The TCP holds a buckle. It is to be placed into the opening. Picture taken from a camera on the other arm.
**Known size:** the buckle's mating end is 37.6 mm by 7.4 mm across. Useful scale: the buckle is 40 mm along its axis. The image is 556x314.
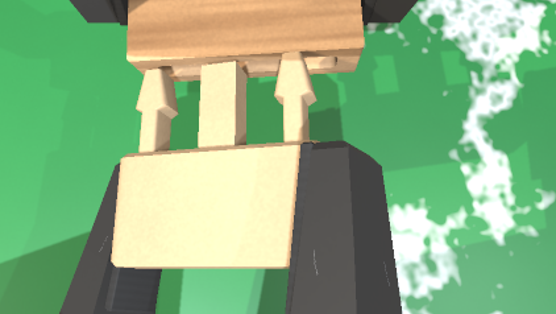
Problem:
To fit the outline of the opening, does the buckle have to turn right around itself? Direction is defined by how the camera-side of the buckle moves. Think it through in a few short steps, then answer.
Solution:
Across its leading end, its midline runs from (152, 76) to (303, 58)
Matched to the opening, that would run from (146, 71) to (305, 65)
So it's rolled about 11° left
Answer: yes
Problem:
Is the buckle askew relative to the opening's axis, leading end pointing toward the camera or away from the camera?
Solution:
away
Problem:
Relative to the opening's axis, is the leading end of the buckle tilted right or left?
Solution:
right
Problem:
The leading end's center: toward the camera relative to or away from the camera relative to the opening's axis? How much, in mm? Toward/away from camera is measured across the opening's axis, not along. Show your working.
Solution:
Leading end at (224, 68), opening at (247, 67)
Gap along the axis ≈ 1.3 mm
Pushed straight in, it lands at (224, 62)
Its miss has a component of 5.2 px toward the camera
Scale that way ≈ 1.38 px/mm
Offset = 5.2 / 1.38 = 3.8 mm
Answer: 3.8 mm toward
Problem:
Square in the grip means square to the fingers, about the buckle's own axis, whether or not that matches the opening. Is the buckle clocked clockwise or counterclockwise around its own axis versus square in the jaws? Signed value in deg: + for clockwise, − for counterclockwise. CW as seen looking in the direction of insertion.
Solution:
22
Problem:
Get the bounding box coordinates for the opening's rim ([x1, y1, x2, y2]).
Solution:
[155, 55, 338, 77]
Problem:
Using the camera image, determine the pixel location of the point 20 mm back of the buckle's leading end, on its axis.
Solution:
(222, 161)
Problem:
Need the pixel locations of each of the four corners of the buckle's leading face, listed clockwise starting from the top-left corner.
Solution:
(144, 70), (300, 51), (307, 65), (159, 82)
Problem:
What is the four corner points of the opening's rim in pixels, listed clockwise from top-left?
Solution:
(155, 66), (338, 55), (335, 67), (165, 77)
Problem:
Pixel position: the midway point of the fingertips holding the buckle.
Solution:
(230, 157)
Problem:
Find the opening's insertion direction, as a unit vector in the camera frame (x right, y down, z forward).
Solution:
[-0.03, -0.97, 0.23]
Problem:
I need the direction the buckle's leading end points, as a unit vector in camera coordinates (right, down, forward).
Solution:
[0.01, -0.94, 0.35]
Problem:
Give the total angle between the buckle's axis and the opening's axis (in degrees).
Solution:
7
